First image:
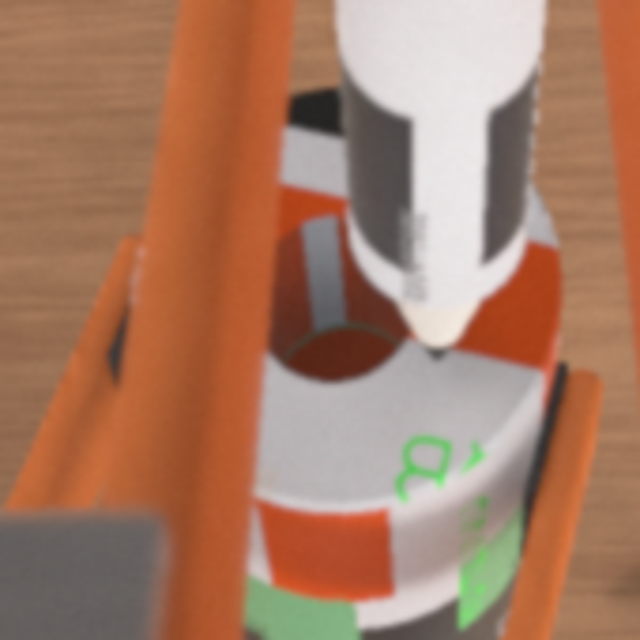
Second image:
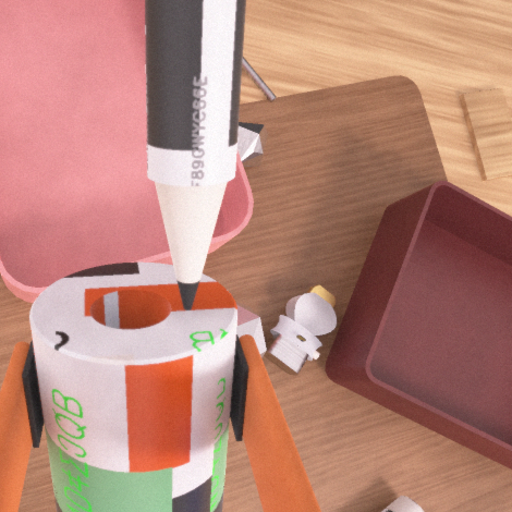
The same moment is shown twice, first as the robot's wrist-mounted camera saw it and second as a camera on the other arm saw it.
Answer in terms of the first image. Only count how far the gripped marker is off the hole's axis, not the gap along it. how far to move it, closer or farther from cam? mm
farther, 8 mm

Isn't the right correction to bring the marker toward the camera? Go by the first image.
No

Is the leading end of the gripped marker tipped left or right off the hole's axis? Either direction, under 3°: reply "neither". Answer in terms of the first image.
neither

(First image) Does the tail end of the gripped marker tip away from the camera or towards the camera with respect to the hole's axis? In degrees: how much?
1° away
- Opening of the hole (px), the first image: (335, 297)
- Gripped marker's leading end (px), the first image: (437, 352)
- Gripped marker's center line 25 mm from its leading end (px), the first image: (438, 251)
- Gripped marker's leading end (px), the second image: (187, 308)
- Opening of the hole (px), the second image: (130, 308)
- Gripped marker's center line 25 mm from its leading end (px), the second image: (190, 206)
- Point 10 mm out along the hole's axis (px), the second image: (129, 271)
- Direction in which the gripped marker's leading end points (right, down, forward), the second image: [0.02, 0.88, 0.47]
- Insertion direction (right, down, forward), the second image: [0.02, 0.87, 0.49]
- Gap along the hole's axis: 1 mm
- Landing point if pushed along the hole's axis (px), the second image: (187, 313)
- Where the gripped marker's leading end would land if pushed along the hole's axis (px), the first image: (437, 356)

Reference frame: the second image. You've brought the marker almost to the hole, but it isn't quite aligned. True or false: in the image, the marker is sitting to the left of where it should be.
False

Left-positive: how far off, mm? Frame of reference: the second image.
-14 mm

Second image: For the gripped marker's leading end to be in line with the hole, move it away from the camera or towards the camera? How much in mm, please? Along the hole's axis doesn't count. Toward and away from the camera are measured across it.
2 mm away
